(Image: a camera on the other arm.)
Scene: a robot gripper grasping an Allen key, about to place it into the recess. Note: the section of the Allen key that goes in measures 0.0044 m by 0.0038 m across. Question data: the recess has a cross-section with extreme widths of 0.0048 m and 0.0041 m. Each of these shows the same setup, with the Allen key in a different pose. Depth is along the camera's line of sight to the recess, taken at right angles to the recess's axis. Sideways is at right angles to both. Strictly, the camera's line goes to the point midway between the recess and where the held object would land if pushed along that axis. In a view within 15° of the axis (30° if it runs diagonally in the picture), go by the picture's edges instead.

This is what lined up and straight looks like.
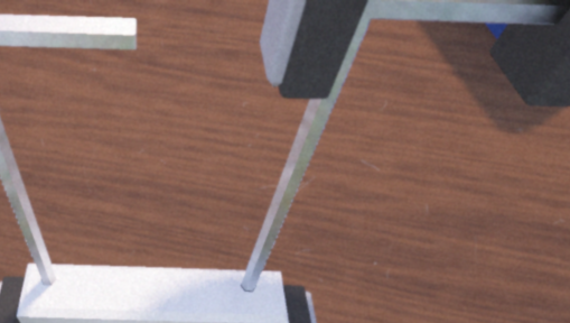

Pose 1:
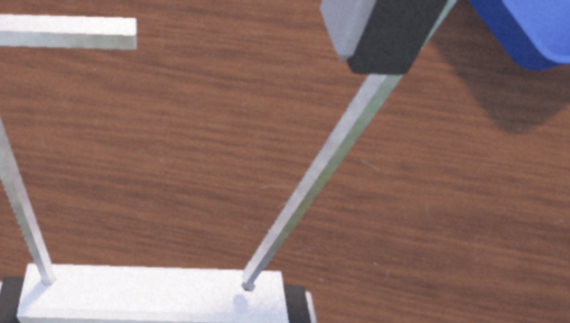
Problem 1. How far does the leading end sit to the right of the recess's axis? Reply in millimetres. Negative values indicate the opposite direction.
-1

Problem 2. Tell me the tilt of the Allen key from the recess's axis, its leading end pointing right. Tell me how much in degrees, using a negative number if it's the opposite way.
-7

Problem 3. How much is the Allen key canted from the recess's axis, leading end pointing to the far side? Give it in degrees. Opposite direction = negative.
0

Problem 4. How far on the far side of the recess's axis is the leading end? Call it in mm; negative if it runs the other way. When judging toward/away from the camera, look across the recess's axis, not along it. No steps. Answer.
-3

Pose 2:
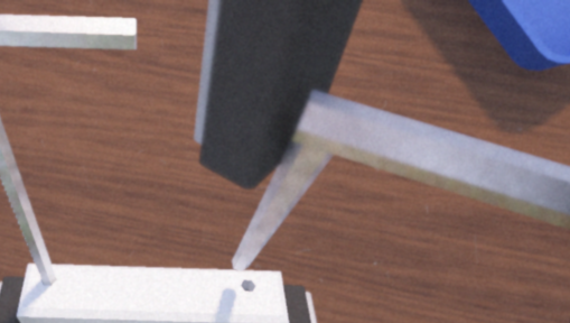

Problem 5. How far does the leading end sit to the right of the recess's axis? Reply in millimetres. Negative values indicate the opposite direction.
-4

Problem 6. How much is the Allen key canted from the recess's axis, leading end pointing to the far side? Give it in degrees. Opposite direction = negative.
25

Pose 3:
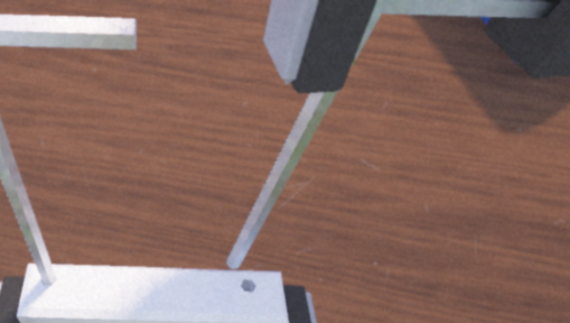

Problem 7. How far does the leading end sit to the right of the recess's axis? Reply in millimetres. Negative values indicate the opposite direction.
-6

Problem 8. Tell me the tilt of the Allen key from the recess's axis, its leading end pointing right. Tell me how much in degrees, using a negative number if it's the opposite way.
-6

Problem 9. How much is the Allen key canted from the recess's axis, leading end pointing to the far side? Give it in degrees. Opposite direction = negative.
3

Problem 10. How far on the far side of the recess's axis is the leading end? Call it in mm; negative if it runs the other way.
5

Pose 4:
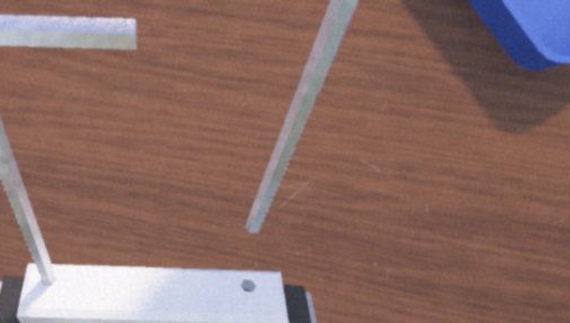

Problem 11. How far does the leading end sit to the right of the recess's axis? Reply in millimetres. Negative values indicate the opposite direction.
-4

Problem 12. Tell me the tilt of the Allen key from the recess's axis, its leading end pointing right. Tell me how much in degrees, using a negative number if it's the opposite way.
-2

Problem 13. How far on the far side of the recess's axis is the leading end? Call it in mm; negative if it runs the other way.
9

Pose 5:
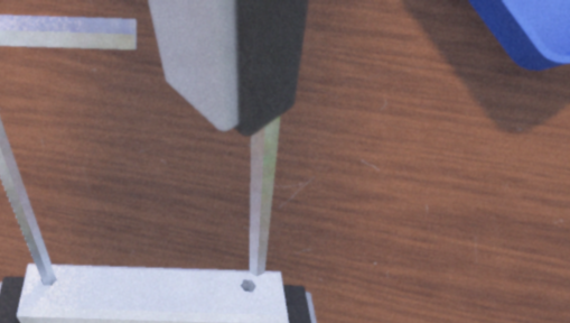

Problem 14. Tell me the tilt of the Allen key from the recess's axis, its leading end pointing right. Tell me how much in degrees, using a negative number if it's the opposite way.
7

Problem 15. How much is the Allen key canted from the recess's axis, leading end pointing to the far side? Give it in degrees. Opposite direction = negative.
14

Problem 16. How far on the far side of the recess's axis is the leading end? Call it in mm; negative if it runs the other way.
-2

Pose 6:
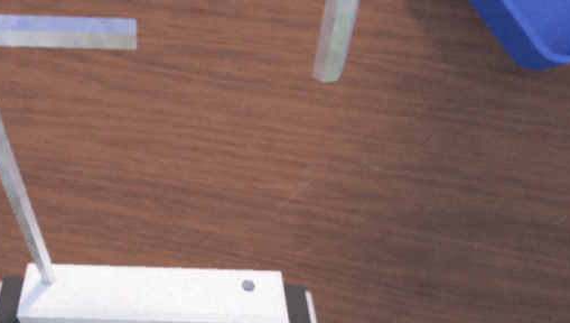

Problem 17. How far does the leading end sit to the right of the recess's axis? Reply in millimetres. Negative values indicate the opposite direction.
-1

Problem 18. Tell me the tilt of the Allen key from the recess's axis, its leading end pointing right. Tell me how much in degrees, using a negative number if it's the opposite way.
8

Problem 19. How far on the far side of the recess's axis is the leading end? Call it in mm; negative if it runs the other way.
-2

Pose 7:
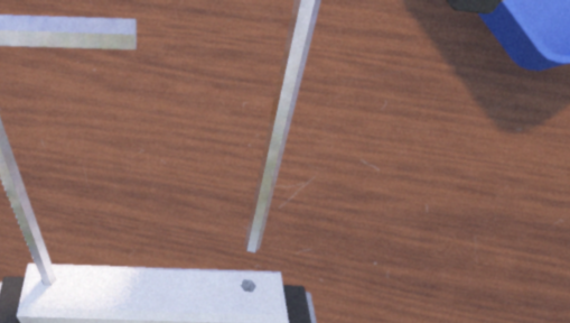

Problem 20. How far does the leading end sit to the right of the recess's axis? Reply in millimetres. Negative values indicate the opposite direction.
-3

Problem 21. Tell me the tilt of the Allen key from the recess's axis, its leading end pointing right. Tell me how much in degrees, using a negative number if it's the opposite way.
5

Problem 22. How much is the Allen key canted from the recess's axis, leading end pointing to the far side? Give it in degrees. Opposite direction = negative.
-7

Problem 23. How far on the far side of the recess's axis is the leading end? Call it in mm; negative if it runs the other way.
8
